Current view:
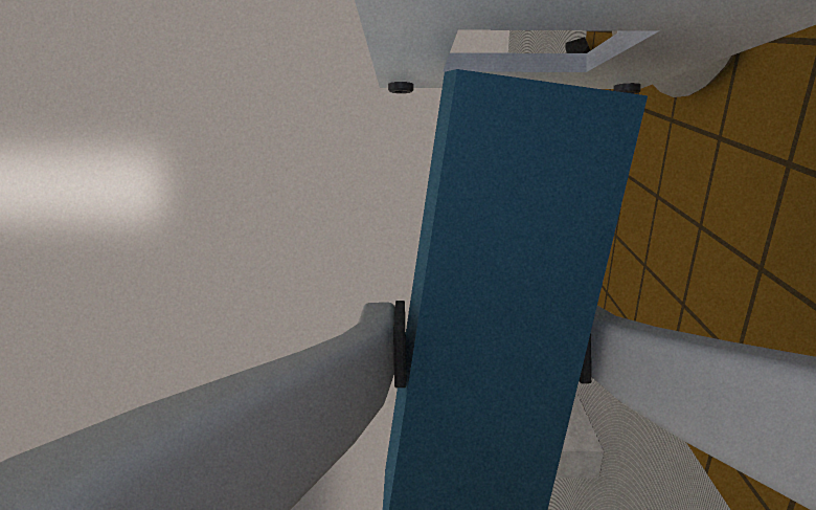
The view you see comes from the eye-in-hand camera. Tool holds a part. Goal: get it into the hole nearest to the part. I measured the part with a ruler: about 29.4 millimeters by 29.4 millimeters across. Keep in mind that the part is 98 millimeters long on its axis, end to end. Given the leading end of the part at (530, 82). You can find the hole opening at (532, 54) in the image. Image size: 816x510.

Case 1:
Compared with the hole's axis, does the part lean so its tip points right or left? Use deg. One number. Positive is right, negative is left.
9.8

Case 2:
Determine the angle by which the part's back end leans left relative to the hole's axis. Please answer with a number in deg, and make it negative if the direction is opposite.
9.8

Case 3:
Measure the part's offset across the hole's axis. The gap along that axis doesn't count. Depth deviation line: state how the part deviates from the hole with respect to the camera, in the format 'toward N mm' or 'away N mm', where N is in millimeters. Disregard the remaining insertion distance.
toward 2 mm

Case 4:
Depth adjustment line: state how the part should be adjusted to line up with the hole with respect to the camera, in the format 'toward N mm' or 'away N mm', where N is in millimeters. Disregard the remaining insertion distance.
away 2 mm

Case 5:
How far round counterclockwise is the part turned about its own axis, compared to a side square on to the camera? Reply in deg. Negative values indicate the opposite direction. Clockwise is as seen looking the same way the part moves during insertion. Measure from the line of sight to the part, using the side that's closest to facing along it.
-13.0

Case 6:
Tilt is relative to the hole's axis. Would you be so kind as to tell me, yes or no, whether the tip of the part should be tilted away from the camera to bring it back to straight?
Yes

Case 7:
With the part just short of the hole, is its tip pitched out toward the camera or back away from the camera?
Out toward the camera
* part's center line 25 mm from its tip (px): (505, 214)
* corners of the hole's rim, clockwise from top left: (458, 29), (659, 31), (586, 72), (442, 71)
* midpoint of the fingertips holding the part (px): (475, 323)
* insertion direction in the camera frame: [0.00, -1.00, -0.04]
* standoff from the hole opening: 5 mm
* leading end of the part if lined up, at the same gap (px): (532, 84)
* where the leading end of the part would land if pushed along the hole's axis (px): (530, 51)
